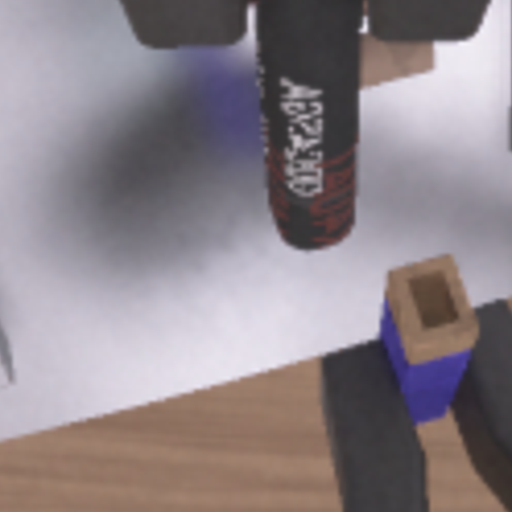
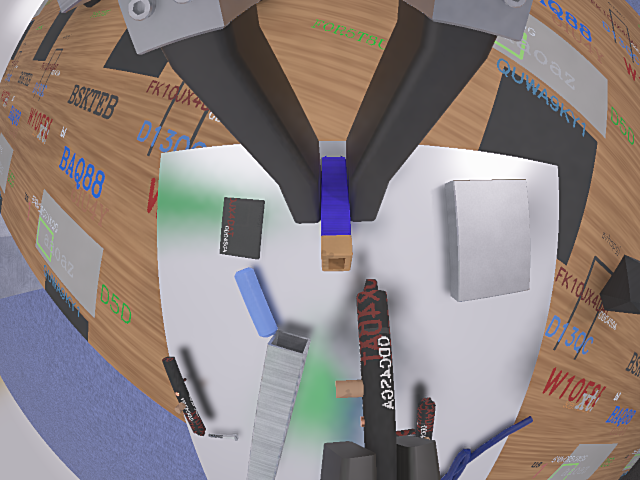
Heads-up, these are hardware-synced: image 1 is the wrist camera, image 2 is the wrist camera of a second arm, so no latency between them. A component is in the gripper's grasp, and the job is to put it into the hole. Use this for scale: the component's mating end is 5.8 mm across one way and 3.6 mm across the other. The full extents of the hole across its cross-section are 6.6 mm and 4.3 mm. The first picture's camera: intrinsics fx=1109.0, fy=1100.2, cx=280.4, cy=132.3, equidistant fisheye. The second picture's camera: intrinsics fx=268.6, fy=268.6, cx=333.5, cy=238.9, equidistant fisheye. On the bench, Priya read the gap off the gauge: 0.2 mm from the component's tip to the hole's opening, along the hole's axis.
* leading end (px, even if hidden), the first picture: [311, 225]
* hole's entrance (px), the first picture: [433, 299]
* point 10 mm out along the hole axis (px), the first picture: [441, 265]
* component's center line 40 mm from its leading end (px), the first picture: [307, 24]
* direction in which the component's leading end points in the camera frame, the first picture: [0.03, 0.50, 0.86]
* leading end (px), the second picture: [369, 281]
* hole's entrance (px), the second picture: [336, 263]
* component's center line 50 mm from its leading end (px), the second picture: [380, 447]
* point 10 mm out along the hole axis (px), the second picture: [337, 299]
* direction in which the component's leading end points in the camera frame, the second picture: [-0.02, -0.85, 0.52]
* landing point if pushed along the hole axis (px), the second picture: [369, 281]
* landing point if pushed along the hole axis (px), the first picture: [311, 225]

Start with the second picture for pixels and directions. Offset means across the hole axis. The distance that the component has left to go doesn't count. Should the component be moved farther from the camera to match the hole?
No

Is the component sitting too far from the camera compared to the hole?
Yes

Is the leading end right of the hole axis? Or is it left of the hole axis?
right

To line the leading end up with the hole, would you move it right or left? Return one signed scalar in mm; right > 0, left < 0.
-9

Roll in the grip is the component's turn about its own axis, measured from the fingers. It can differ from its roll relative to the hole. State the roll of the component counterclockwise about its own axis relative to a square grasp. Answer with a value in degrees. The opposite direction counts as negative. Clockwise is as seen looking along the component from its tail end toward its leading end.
15.5

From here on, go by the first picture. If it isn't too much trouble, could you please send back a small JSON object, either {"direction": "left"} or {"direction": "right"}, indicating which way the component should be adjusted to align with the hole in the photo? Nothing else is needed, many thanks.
{"direction": "right"}

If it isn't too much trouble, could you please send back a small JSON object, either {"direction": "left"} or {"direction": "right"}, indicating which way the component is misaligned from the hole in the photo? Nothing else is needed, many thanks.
{"direction": "left"}
